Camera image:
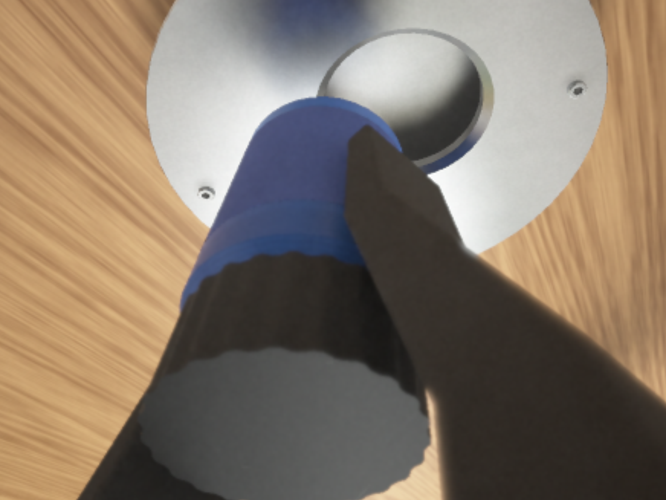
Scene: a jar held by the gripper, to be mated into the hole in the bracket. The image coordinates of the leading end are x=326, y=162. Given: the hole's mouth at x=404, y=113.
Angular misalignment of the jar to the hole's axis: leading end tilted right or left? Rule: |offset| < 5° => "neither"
neither

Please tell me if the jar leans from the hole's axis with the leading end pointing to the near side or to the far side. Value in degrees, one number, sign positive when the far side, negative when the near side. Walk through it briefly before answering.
If it were straight, the jar would be seen about 40° from end-on
It's seen about 33° from end-on
Its tail end leans 40 - 33 = 7° to the near side, so its leading end points to the far side
Answer: 7
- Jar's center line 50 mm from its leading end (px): x=291, y=405
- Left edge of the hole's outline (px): x=324, y=123
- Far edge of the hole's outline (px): x=408, y=173
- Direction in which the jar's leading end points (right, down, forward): [0.00, -0.49, 0.87]
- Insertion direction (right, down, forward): [-0.07, -0.60, 0.80]
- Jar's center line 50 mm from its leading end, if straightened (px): x=326, y=432
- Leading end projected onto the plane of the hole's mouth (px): x=326, y=117
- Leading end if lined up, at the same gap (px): x=415, y=157
